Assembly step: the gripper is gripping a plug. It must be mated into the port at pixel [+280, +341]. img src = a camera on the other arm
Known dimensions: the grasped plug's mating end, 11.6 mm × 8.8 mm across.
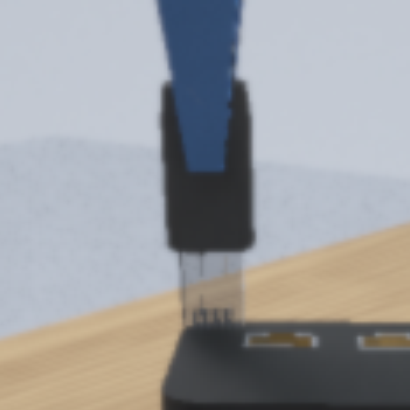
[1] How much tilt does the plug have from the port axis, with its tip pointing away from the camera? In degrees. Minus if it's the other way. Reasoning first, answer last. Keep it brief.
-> If it were straight, the plug would be seen about 76° from end-on
It's seen about 74° from end-on
Its back end leans 76 - 74 = 2° towards the camera, so its tip points away from the camera
=> 2
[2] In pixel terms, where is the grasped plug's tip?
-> [214, 323]
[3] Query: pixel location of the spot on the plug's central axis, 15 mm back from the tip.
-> [211, 246]
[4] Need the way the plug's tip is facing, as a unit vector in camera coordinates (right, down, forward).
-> [0.00, 0.91, 0.42]
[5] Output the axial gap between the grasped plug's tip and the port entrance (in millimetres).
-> 1.3
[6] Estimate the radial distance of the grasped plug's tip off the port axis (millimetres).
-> 15.0
